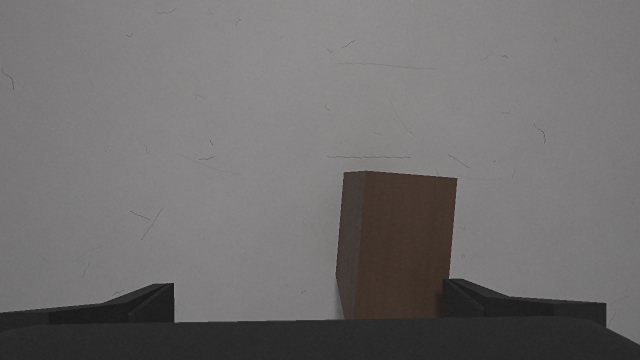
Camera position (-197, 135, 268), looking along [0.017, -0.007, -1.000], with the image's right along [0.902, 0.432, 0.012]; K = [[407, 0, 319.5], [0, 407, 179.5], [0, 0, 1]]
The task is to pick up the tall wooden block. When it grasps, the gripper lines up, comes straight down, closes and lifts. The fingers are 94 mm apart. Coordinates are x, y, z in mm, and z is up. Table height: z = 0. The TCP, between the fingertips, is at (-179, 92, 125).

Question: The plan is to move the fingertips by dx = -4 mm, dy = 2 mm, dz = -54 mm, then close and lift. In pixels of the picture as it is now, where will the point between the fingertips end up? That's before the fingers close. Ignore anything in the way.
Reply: (305, 261)

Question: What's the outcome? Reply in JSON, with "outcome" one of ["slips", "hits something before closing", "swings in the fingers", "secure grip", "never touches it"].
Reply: {"outcome": "hits something before closing"}
